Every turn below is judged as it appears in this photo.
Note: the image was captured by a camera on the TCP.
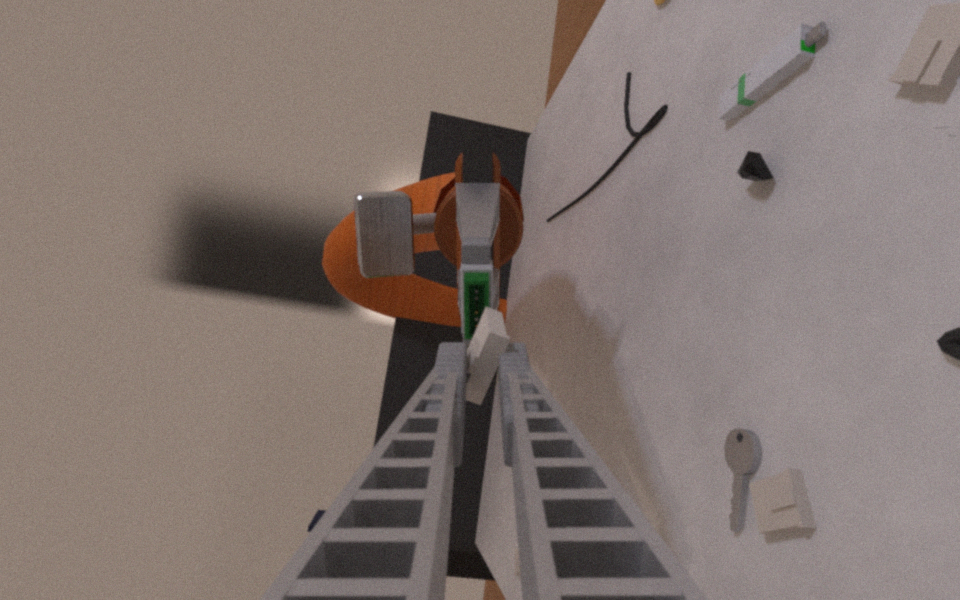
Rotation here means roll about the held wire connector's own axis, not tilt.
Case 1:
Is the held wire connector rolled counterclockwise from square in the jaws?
no
